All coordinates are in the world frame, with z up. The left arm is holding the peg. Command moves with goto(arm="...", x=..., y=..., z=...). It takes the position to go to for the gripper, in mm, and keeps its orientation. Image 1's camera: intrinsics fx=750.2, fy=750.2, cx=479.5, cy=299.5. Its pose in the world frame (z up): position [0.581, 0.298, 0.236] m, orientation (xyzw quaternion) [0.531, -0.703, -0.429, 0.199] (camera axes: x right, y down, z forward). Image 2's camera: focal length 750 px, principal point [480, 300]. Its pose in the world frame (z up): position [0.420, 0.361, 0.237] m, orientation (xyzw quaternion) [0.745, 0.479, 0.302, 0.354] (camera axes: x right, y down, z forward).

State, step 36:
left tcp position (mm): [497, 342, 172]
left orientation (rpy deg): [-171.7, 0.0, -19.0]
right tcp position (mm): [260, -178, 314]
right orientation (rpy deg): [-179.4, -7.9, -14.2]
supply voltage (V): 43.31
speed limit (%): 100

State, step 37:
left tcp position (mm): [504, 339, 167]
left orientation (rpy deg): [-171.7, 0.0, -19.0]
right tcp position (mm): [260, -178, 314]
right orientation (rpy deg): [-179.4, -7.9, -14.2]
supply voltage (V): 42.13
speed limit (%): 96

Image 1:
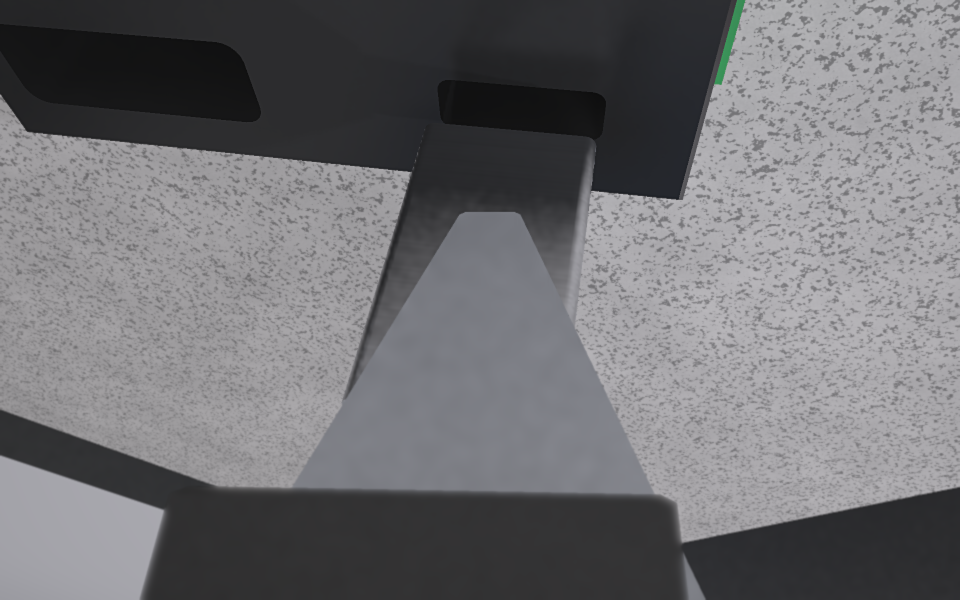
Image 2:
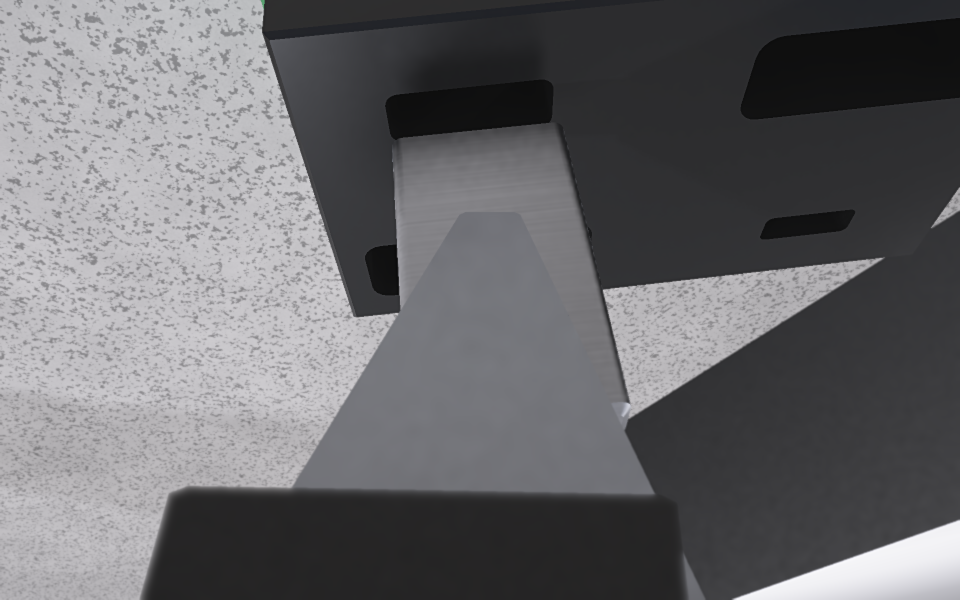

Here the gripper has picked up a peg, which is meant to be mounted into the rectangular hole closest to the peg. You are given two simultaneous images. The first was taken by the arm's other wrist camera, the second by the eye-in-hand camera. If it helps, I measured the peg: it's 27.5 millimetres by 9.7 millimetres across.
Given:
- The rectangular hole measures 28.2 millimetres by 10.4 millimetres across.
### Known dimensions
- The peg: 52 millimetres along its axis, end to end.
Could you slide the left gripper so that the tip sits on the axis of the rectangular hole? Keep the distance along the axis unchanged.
goto(arm="left", x=504, y=339, z=167)
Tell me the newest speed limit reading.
96%
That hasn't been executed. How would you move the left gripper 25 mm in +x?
goto(arm="left", x=529, y=339, z=167)
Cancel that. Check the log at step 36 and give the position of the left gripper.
[497, 342, 172]
